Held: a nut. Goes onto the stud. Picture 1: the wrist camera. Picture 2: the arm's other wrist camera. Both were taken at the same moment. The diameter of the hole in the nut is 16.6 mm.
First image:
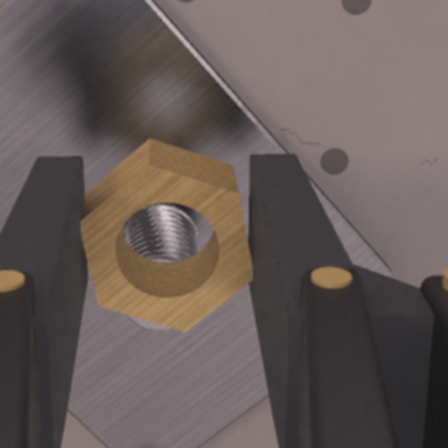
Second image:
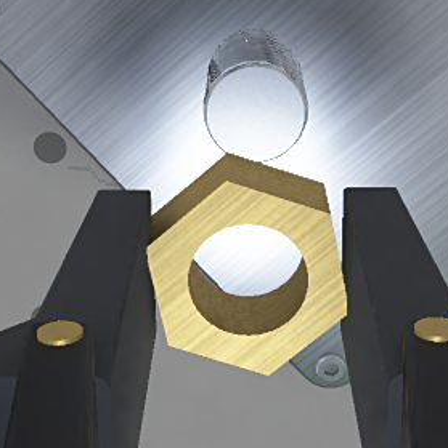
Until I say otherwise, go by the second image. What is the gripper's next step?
Shift the nut 2 mm right and 18 mm toward the camera. Then slide it straight on.
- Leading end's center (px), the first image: [167, 218]
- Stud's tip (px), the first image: [160, 295]
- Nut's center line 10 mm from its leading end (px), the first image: [167, 241]
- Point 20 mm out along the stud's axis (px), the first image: [160, 349]
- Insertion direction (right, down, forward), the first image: [0.00, -0.34, 0.94]
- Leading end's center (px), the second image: [247, 244]
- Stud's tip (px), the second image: [255, 114]
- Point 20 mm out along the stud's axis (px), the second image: [257, 154]
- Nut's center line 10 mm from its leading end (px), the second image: [247, 271]
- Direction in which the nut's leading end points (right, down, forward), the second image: [0.00, -0.34, 0.94]
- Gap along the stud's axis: 7 mm
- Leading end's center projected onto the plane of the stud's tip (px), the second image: [247, 228]
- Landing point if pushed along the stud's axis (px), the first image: [167, 203]

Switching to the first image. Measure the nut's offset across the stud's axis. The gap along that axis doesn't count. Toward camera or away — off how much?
18 mm toward the camera.

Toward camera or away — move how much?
18 mm away from the camera.

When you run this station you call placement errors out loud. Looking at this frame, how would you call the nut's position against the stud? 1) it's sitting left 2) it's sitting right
2

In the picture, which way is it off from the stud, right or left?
right
